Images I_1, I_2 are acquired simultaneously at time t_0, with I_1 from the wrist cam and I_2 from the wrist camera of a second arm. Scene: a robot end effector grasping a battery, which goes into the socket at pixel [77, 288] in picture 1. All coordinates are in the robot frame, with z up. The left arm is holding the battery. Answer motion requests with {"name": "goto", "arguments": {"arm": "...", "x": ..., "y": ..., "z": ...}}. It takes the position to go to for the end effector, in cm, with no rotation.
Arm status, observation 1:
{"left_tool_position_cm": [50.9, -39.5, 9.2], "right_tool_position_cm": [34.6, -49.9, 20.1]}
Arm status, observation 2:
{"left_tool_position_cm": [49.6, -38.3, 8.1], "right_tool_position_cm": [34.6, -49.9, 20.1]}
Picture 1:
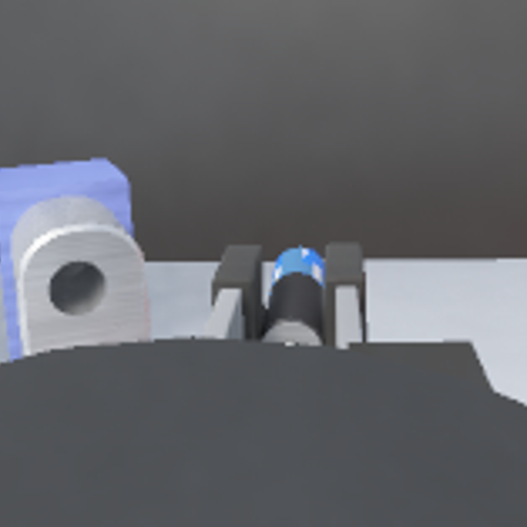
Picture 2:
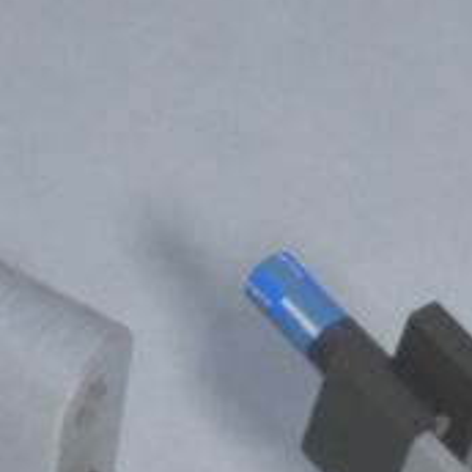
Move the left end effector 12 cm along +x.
{"name": "goto", "arguments": {"arm": "left", "x": 61.6, "y": -38.3, "z": 8.1}}
